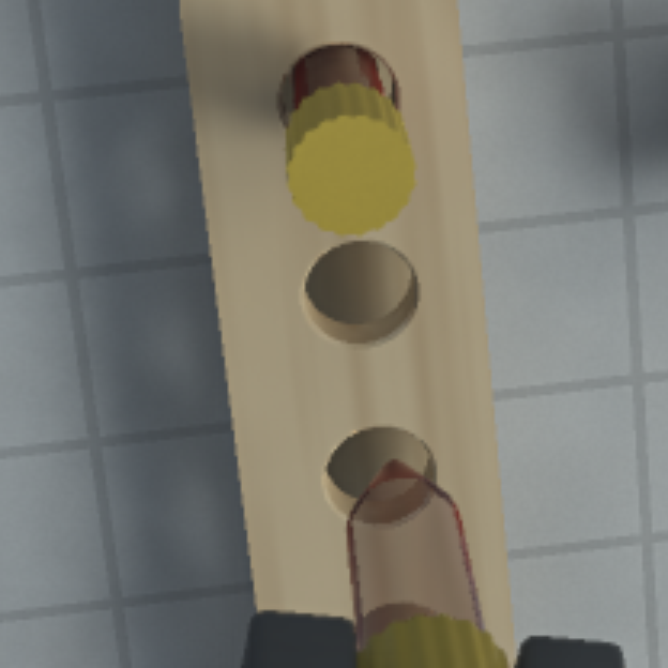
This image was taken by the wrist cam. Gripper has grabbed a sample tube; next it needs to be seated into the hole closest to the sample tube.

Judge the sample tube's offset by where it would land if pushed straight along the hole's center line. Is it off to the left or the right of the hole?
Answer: right
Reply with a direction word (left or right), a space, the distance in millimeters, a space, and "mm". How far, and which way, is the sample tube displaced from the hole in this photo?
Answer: right 0.8 mm
